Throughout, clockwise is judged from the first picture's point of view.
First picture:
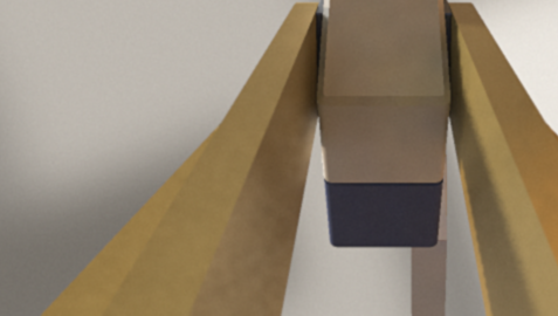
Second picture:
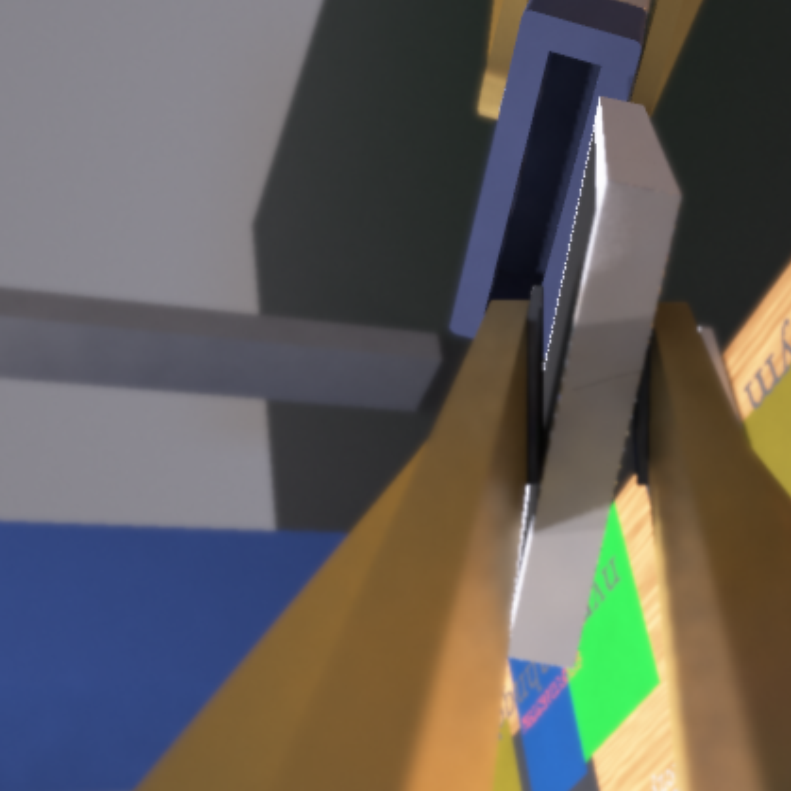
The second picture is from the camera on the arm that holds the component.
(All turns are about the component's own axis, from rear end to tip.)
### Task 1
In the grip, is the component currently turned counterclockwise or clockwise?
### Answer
counterclockwise
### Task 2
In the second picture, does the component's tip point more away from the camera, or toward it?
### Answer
away
